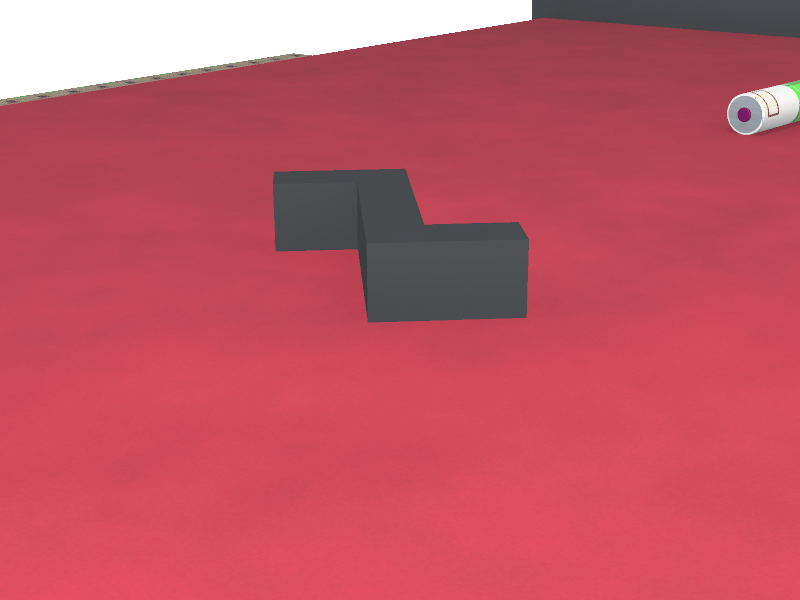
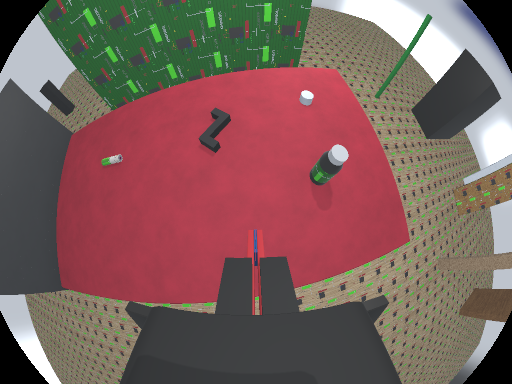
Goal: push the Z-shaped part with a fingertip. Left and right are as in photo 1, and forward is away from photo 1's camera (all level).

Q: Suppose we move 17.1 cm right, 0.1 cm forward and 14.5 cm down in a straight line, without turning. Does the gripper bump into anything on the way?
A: No
